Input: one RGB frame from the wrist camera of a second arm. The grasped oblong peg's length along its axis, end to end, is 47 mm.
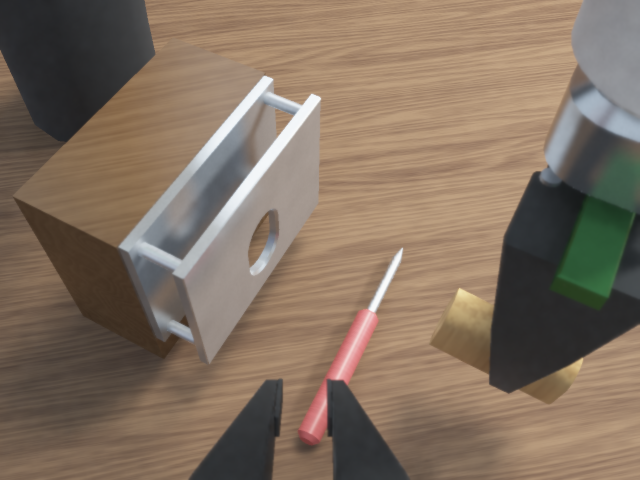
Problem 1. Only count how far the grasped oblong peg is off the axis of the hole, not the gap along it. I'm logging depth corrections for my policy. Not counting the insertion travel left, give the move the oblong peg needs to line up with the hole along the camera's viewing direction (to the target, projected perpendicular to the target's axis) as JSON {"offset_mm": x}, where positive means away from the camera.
{"offset_mm": 2.4}
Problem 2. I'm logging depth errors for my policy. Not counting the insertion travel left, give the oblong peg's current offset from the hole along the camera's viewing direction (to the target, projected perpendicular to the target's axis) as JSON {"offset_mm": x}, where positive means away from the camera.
{"offset_mm": -2.4}
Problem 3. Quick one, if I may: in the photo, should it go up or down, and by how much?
Down, 2.8 mm
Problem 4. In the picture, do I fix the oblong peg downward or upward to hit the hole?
Fix it downward in the picture.
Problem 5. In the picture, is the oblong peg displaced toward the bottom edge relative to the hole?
No
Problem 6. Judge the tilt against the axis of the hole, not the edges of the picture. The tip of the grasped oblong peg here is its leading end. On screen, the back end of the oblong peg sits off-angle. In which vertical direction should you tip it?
Up
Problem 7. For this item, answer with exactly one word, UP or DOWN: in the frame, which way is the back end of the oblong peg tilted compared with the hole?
DOWN
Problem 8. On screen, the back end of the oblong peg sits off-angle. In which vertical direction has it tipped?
Down
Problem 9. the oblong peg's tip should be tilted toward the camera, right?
no
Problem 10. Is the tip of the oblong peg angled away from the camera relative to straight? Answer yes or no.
no
